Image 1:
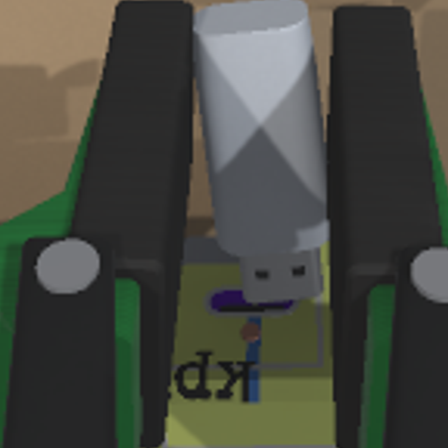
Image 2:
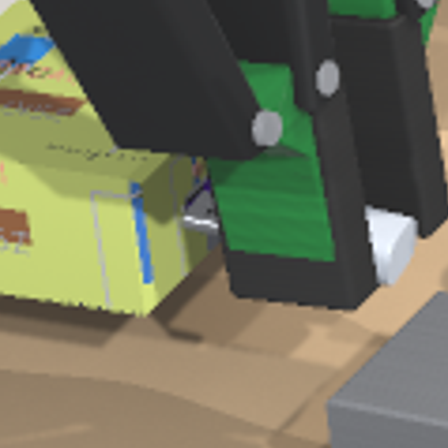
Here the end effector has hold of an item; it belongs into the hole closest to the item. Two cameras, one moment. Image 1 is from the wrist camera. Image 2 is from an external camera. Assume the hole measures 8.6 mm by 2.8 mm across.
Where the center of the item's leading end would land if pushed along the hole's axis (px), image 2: [188, 208]
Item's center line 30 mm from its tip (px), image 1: [249, 22]
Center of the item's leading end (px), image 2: [192, 209]
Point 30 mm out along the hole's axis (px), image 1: [243, 47]
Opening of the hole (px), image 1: [251, 301]
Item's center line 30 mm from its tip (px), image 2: [397, 251]
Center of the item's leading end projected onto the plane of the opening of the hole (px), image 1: [284, 299]
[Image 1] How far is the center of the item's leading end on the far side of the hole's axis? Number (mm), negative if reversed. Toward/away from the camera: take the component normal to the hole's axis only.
0
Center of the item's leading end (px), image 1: [284, 294]
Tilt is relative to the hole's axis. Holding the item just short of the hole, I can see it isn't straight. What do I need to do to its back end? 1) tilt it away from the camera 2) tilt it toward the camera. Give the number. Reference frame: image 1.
2
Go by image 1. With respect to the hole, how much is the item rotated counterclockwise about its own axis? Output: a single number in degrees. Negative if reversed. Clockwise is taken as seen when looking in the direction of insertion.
0
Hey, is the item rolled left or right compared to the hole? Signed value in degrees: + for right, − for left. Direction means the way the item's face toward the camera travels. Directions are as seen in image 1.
0
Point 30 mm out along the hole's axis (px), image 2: [395, 224]
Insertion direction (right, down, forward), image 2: [-0.94, -0.14, 0.31]
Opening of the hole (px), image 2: [200, 196]
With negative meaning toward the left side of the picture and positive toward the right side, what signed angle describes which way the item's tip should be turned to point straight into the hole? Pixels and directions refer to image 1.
-5°
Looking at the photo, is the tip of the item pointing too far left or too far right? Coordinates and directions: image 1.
It's pointing too far right.
